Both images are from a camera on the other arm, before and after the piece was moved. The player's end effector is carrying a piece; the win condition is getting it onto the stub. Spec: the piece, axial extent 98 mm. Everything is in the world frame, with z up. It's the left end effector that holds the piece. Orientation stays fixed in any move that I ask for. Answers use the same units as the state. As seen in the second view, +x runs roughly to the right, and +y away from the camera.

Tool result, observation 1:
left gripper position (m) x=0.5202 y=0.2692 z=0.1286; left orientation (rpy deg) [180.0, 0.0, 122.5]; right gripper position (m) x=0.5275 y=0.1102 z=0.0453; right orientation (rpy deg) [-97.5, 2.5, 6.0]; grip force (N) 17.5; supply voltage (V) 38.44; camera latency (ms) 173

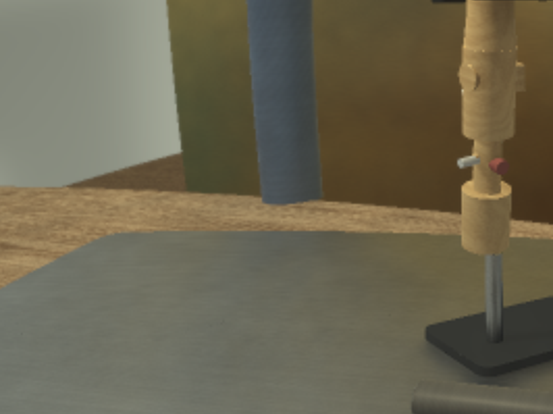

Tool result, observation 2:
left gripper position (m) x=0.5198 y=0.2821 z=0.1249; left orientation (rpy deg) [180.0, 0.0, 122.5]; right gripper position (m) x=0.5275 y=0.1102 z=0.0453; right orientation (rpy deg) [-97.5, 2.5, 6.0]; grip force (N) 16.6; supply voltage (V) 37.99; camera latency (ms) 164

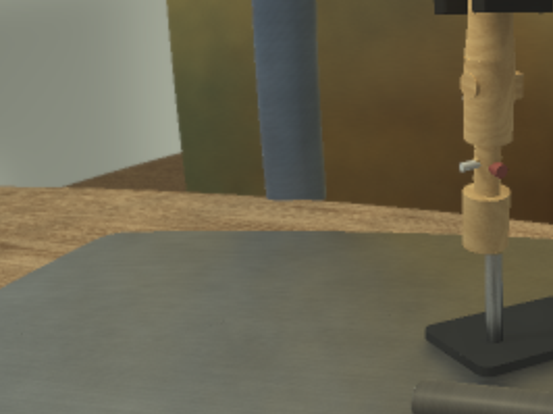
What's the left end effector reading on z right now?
0.1249

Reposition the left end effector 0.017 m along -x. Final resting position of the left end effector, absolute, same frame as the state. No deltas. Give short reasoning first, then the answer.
Now at x=0.5198 y=0.2821 z=0.1249
Move by x=-0.0170 y=0.0000 z=0.0000
x: 0.5198 - 0.0170 = 0.5028
y: 0.2821 + 0.0000 = 0.2821
z: 0.1249 + 0.0000 = 0.1249
So: x=0.5028 y=0.2821 z=0.1249

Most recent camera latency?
164 ms
